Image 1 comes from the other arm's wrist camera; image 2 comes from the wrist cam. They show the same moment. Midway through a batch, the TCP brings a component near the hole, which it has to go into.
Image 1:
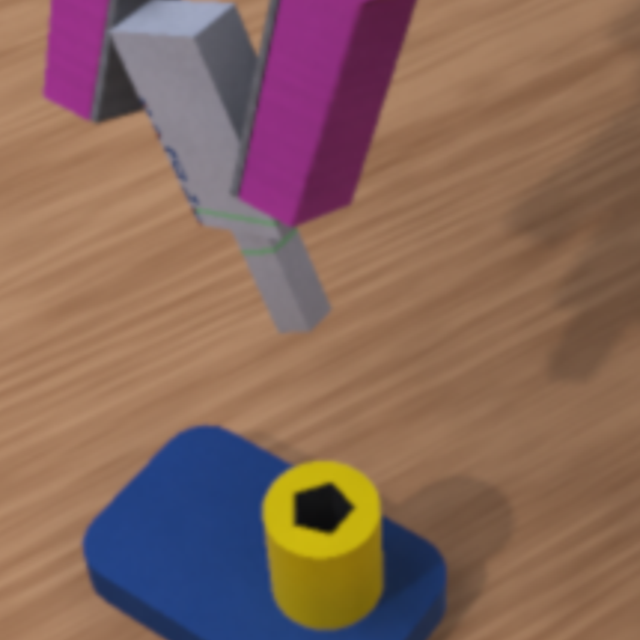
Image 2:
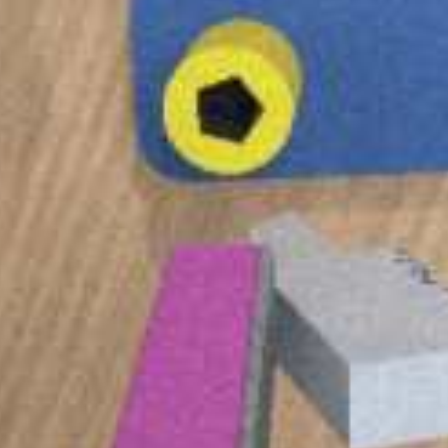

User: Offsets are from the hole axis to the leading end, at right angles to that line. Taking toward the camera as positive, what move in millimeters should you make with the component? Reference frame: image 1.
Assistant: 10.5 mm
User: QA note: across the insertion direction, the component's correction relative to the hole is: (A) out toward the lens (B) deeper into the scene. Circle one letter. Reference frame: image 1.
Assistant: A
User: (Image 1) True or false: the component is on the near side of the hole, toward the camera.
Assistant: False
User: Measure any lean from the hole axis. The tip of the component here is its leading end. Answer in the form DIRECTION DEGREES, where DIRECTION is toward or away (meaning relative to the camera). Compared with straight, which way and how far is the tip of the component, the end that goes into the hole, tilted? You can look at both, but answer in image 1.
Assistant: toward 14
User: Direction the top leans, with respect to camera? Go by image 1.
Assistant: Away from the camera.
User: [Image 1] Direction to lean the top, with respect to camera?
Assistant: Toward the camera.
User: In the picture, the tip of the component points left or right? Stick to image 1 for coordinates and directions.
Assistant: right
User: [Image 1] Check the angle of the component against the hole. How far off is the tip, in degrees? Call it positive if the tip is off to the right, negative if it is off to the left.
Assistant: +16°
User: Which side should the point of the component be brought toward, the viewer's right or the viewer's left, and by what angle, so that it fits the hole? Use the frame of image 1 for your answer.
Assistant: The viewer's left, 16°
